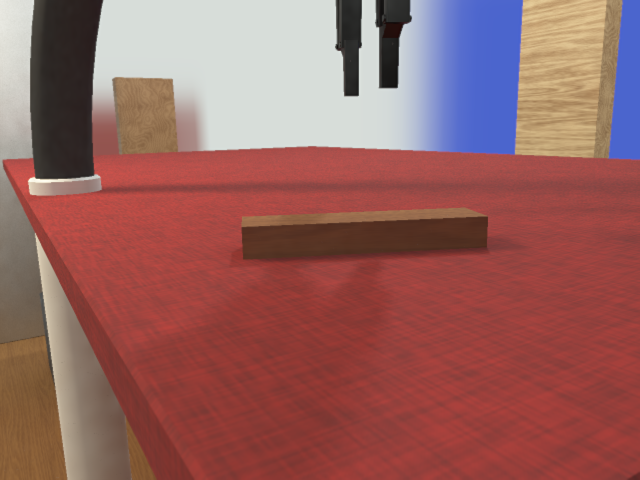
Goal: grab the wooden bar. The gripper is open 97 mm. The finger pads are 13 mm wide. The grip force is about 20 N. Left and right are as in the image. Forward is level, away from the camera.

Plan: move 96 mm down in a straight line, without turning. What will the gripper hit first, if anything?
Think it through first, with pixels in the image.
Path of the gripper's tip: [367, 92] to [368, 207]
Height above the table: 107 mm to 11 mm
Nothing is in the way.
Answer: Nothing
